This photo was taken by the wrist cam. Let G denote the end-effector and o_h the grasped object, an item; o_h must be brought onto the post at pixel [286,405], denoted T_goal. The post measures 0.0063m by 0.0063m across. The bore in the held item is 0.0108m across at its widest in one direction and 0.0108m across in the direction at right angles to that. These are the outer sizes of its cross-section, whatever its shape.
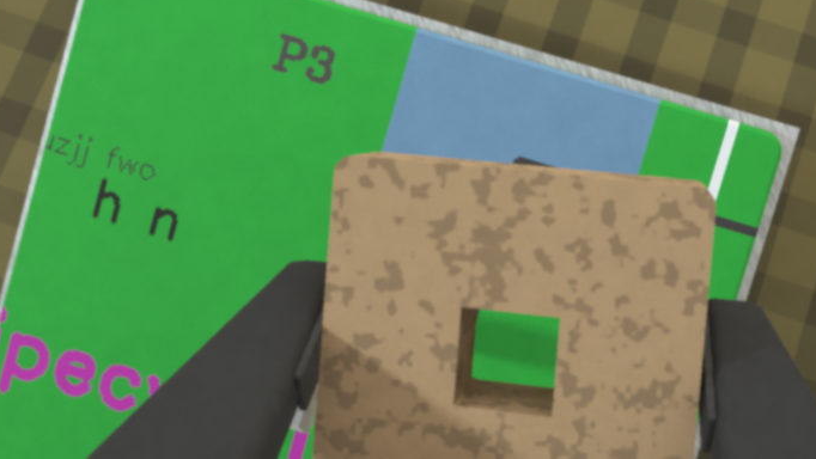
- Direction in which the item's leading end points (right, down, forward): [0.12, -0.02, 0.99]
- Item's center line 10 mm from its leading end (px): [506, 361]
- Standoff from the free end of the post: 3 mm
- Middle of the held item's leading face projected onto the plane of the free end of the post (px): [522, 331]
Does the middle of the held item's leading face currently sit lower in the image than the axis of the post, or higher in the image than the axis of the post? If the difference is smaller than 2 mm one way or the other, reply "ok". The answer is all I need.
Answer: Higher
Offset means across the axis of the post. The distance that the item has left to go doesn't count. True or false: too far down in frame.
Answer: False
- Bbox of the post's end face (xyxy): [265, 383, 308, 427]
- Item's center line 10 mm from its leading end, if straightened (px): [511, 363]
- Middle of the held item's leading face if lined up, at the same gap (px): [277, 414]
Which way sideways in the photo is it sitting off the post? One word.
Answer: right
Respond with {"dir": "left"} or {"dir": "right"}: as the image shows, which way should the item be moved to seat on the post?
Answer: {"dir": "left"}
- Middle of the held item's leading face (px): [519, 338]
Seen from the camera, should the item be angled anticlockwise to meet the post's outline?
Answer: No
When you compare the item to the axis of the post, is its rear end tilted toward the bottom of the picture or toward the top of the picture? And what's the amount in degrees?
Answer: Up, 1 degree
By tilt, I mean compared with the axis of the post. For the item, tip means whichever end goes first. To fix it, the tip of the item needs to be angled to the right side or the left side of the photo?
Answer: It needs to be angled to the left side.
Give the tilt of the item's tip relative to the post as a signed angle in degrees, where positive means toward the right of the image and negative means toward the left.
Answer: +3°
